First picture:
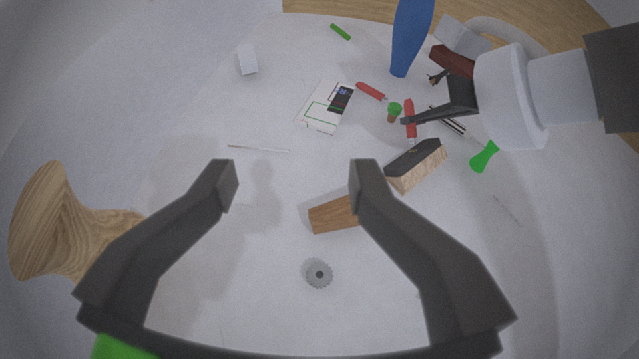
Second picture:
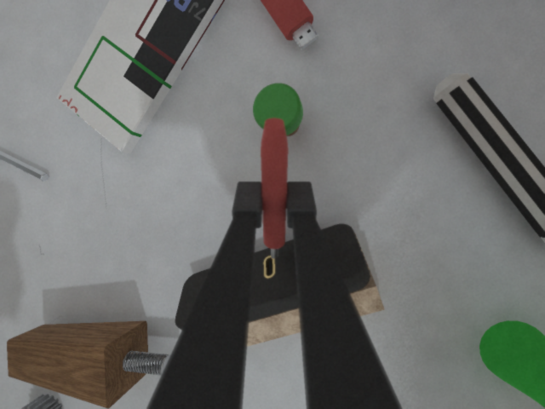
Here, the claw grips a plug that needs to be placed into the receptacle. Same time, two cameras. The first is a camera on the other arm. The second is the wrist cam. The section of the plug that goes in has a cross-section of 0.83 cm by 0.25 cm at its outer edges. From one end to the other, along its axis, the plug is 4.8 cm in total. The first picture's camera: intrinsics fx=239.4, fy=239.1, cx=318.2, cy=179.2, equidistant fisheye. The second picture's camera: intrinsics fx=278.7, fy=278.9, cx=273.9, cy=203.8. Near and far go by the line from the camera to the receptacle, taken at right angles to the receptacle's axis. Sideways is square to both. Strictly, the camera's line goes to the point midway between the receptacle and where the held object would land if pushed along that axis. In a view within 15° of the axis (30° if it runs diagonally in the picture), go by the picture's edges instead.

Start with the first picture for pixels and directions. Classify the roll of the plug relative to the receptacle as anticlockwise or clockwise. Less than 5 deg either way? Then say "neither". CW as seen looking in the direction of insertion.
neither
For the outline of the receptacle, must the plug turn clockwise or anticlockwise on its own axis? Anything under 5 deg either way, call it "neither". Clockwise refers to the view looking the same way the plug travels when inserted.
neither
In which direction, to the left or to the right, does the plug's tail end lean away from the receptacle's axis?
right
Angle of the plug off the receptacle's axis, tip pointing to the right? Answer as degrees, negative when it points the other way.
-16.2
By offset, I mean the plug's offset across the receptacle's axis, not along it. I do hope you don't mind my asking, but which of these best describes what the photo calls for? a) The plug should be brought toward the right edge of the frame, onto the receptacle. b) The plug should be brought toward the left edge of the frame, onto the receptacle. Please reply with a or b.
b
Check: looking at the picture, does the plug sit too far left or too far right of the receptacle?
Too far right
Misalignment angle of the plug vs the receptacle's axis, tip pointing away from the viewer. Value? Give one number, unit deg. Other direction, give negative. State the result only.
-18.1
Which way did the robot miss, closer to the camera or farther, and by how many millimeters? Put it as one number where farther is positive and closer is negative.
+4.4 mm
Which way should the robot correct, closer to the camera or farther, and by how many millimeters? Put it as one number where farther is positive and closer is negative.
-4.4 mm
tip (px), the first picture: [412, 144]
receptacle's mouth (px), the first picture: [413, 150]
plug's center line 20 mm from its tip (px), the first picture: [410, 125]
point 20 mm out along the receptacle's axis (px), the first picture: [406, 132]
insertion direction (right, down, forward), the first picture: [0.43, 0.87, 0.23]
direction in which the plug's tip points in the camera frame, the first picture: [0.07, 1.00, 0.06]
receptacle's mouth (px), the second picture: [269, 266]
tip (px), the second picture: [274, 250]
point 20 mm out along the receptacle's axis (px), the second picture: [244, 231]
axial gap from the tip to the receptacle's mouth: 5.3 mm
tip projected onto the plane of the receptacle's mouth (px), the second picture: [280, 259]
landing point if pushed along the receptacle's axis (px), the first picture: [414, 149]
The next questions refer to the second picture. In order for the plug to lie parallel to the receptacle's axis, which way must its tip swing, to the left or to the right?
right
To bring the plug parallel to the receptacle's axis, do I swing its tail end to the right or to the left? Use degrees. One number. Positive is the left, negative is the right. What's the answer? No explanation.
+22.5
